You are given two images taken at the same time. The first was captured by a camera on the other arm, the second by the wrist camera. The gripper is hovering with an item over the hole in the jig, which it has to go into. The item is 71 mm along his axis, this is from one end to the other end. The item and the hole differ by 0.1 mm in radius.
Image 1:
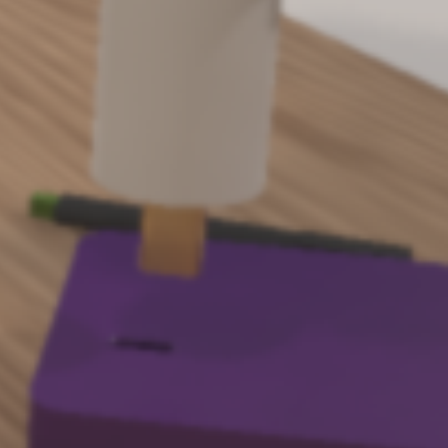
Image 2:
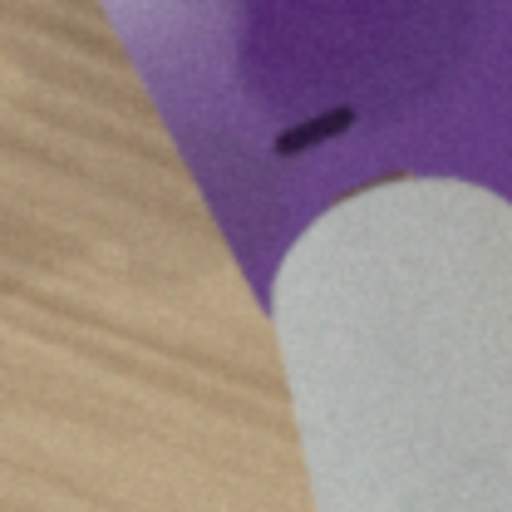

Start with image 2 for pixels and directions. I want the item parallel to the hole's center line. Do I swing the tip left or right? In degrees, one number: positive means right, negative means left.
0
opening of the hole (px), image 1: (141, 344)
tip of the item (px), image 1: (170, 271)
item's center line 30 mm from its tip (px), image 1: (186, 51)
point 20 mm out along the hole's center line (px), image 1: (151, 204)
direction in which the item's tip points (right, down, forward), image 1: [-0.04, 0.94, 0.34]
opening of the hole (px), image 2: (315, 132)
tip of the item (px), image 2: (371, 192)
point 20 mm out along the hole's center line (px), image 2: (355, 260)
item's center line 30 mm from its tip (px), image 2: (456, 432)
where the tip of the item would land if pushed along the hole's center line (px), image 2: (348, 125)
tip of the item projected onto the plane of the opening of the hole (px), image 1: (164, 349)
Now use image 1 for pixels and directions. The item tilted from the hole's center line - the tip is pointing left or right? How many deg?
0°
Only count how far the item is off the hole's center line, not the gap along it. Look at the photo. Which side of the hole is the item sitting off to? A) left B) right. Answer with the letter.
B
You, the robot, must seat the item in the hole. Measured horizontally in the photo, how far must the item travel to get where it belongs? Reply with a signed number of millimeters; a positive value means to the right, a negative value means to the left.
-3.1 mm
